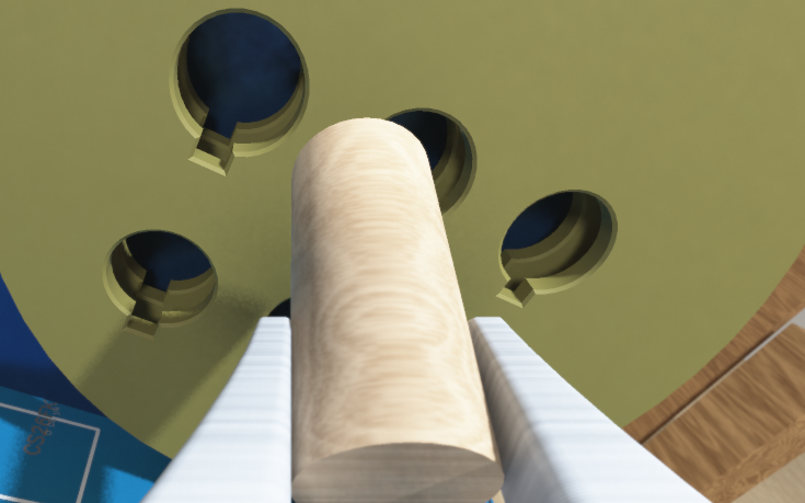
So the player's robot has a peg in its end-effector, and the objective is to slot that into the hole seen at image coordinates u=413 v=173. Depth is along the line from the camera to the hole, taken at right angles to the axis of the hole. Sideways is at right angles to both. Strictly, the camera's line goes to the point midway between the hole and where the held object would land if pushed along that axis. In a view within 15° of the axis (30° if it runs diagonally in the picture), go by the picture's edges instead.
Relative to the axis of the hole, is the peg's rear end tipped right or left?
left
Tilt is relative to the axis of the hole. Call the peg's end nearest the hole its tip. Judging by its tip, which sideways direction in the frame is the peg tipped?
Right
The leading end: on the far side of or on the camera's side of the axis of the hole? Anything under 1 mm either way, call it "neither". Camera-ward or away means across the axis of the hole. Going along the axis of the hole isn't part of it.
camera's side
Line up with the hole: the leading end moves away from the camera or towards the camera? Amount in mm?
14.4 mm away
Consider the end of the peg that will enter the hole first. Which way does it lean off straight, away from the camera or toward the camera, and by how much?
Toward the camera, 13°
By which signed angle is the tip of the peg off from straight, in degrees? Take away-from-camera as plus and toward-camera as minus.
-13°
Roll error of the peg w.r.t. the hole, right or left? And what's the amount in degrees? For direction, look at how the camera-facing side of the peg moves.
26° left
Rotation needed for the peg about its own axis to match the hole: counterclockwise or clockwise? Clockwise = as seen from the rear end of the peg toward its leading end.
clockwise
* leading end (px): (359,179)
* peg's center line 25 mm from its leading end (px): (368,256)
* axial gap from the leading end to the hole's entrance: 21.2 mm
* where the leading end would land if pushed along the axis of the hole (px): (349,149)
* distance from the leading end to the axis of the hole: 19.0 mm
